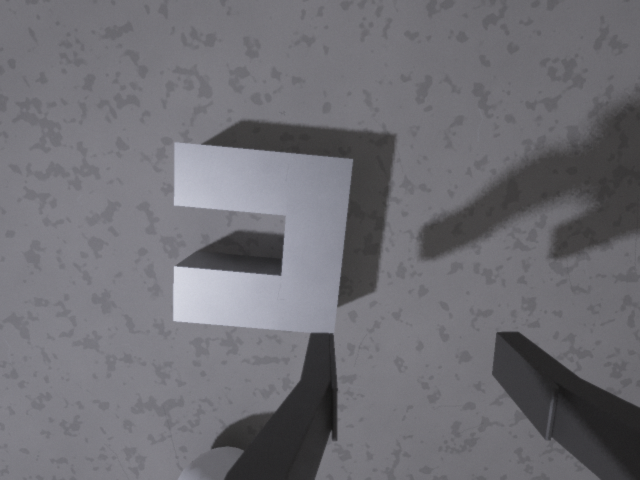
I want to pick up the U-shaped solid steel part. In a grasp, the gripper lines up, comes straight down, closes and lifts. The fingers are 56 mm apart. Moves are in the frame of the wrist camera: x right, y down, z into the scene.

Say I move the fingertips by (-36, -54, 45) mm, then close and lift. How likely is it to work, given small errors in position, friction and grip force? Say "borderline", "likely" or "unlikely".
unlikely

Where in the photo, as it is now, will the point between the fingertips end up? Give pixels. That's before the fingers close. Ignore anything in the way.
(312, 209)

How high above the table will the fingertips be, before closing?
9 mm
